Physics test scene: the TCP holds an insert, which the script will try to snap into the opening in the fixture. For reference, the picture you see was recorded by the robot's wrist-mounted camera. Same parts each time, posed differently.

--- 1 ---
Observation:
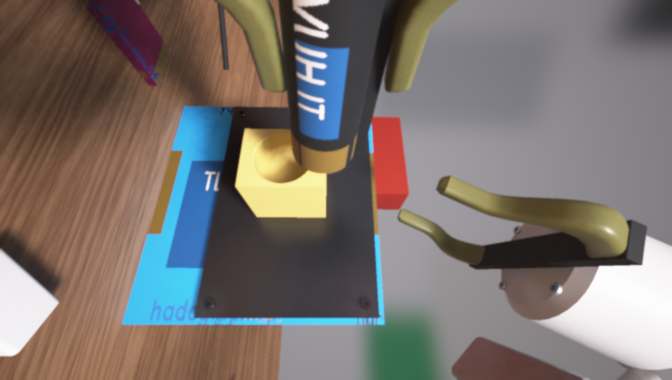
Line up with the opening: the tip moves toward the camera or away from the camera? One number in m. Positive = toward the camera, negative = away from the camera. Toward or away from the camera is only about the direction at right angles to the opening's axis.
-0.007

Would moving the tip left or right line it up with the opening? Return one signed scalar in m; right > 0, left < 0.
-0.015

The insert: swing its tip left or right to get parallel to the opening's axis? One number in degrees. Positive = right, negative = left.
4
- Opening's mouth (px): (282, 156)
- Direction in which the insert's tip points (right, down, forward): [-0.07, 0.51, 0.86]

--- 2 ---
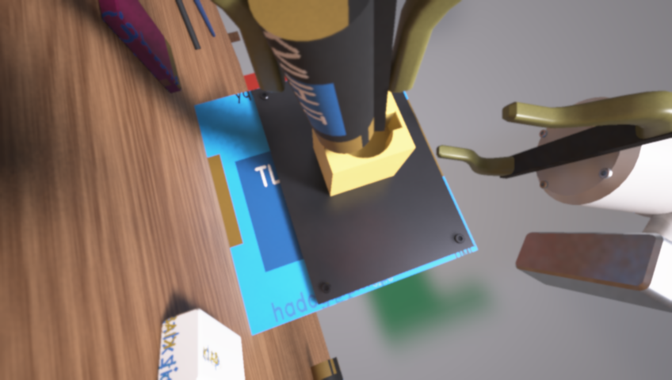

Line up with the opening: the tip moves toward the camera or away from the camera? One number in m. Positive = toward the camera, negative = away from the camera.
-0.003

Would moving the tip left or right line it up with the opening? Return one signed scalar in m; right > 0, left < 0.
0.007

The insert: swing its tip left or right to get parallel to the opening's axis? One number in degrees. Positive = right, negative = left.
-9
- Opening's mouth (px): (362, 129)
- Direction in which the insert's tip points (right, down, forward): [0.13, 0.19, 0.97]

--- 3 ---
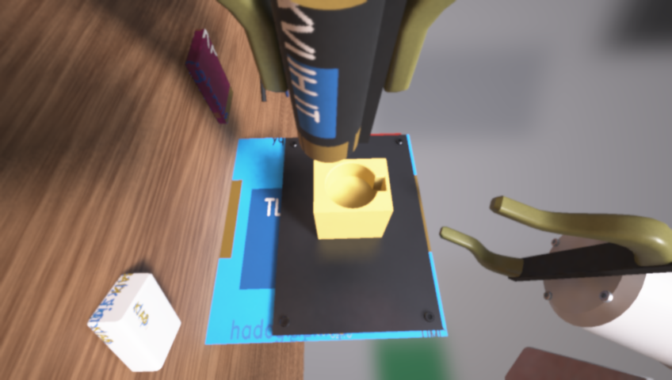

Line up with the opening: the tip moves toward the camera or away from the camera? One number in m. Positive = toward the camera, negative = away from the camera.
0.003

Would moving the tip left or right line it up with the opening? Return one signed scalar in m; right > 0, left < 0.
0.009

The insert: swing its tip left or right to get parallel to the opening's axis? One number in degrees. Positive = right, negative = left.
2
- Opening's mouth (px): (351, 184)
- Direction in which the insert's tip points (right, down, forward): [-0.02, 0.33, 0.94]
